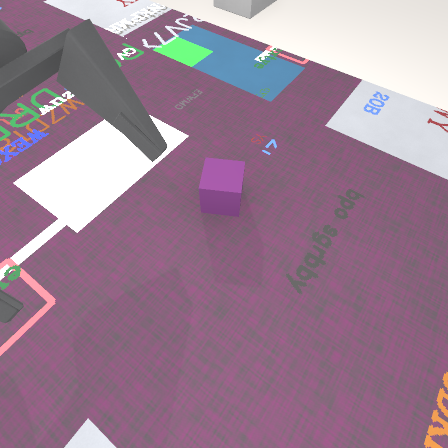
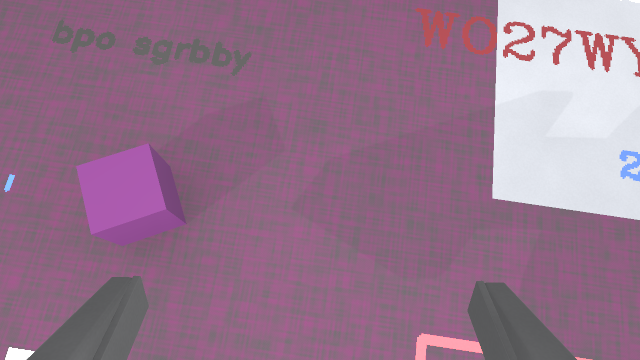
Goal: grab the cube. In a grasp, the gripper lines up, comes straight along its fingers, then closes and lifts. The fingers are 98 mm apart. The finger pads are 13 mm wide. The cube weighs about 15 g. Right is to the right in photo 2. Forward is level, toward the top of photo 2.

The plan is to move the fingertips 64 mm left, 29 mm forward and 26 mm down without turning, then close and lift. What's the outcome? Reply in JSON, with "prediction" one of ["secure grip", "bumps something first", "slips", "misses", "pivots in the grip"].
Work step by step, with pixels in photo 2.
Open fingertips: (5, 213) and (269, 218)
Their height above the table: 11 mm
Way in: clear.
The fingers overlap it by 16 mm from their tips.
Width at the pads: 28 mm
Once gripped, the pads press on it about 10° from head-on.
Weight: about 15 g
Center of mass: (134, 196)
The pads can hold that.
Answer: {"prediction": "secure grip"}

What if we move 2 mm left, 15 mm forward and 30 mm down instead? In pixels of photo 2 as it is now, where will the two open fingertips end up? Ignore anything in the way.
(175, 252) and (434, 256)
